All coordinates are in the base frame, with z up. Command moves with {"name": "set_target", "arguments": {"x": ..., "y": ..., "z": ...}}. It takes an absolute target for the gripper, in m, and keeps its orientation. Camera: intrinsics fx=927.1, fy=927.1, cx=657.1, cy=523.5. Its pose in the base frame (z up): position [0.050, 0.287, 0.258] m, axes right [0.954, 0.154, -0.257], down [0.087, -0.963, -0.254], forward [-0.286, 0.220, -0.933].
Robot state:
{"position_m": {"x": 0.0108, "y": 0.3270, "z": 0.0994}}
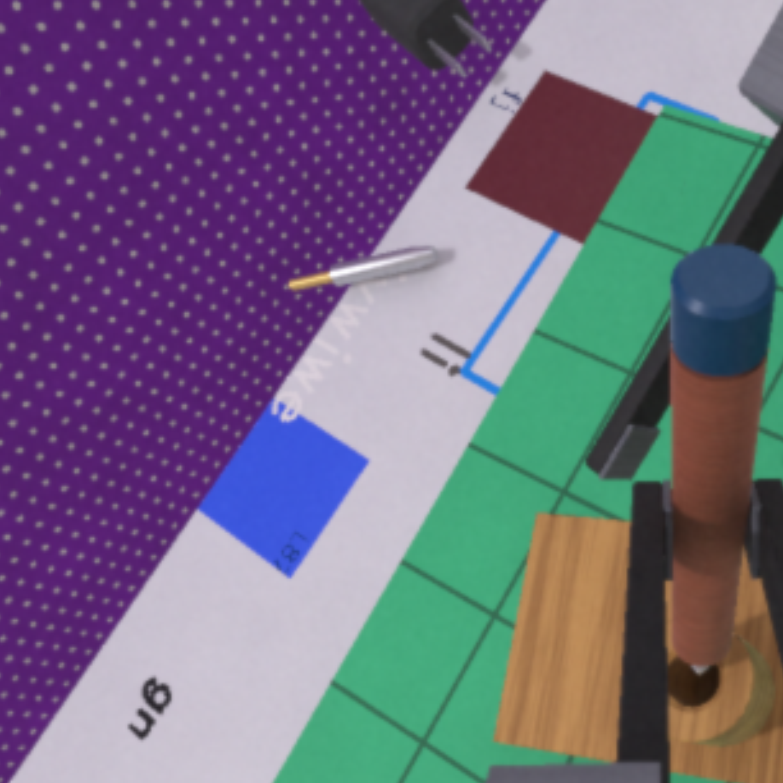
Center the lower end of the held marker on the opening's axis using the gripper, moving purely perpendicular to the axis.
{"name": "set_target", "arguments": {"x": 0.0084, "y": 0.3254, "z": 0.0994}}
